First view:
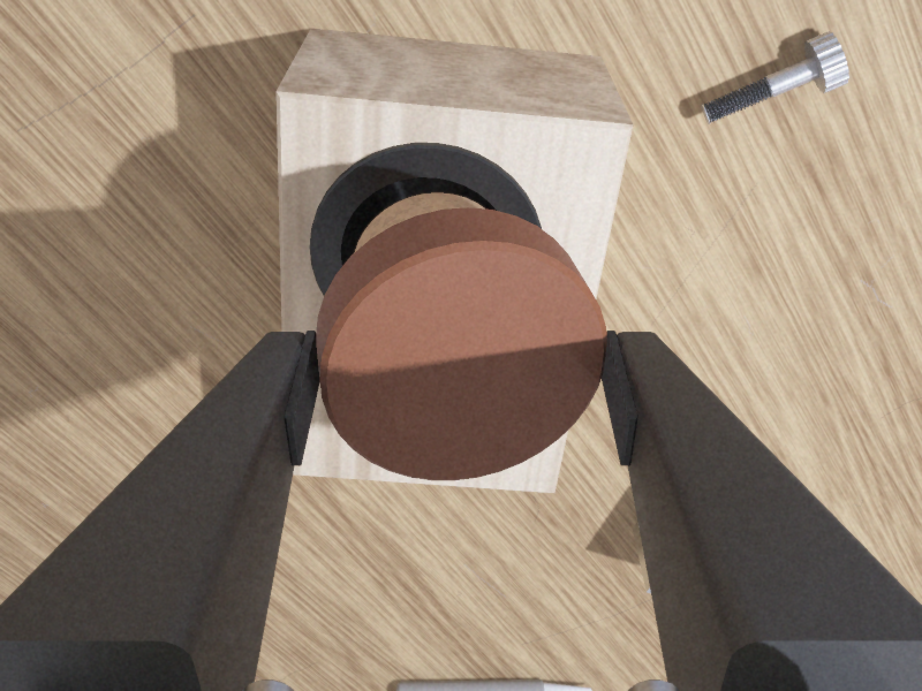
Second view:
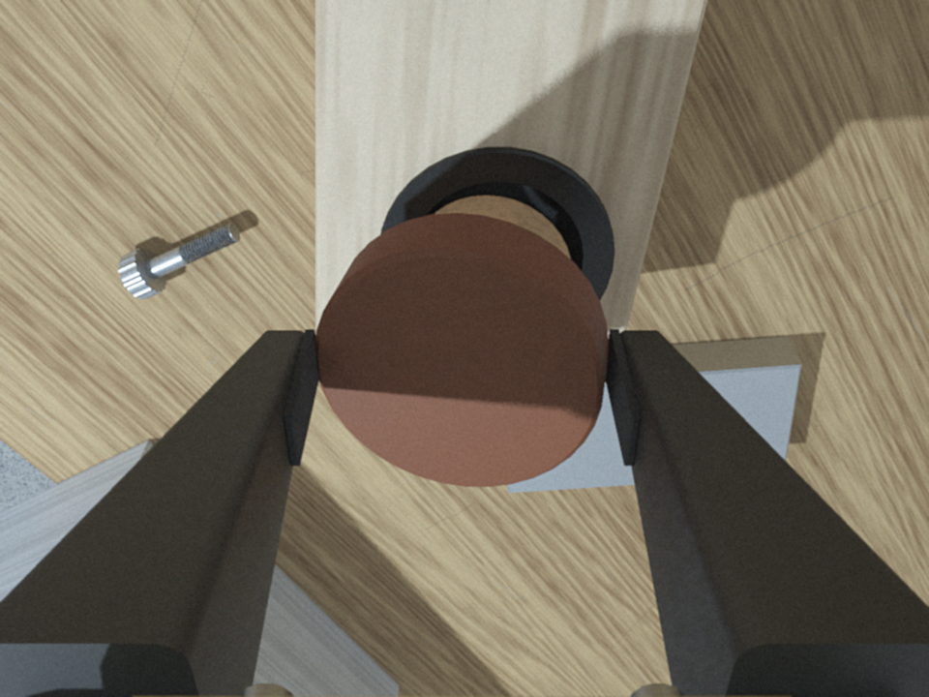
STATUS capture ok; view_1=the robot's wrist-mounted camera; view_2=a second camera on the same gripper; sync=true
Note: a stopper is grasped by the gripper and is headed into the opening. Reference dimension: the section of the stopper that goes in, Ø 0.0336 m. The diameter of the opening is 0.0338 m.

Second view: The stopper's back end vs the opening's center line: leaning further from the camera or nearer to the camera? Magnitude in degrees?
Nearer, 1°
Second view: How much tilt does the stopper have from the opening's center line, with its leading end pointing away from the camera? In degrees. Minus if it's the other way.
1
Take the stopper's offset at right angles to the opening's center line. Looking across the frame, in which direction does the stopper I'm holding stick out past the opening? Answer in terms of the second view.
To the left.
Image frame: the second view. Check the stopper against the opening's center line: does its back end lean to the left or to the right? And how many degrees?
Left, 11°
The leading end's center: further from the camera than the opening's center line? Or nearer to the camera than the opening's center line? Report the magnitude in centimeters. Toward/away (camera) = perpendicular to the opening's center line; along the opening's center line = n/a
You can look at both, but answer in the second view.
0.0 cm
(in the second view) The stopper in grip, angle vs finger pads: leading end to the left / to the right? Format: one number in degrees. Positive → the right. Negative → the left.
11
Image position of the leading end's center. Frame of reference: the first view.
(431, 266)
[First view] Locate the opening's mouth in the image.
(427, 257)
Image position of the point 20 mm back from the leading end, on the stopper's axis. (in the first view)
(450, 321)
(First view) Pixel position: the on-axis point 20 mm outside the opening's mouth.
(423, 311)
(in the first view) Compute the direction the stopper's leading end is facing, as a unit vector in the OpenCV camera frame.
[-0.19, -0.56, 0.81]
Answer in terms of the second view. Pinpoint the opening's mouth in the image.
(496, 261)
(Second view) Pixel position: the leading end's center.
(491, 269)
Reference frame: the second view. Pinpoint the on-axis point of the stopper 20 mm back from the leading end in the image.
(472, 326)
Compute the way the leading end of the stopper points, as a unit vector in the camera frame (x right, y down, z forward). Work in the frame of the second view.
[0.19, -0.56, 0.81]
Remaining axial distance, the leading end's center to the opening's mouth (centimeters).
0.3 cm
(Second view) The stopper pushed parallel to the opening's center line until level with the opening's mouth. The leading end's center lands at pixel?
(491, 261)
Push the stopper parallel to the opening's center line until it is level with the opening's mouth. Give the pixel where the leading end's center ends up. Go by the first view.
(432, 258)
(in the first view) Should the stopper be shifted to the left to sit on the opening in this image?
Yes
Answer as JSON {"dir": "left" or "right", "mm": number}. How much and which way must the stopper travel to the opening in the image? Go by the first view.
{"dir": "left", "mm": 1}
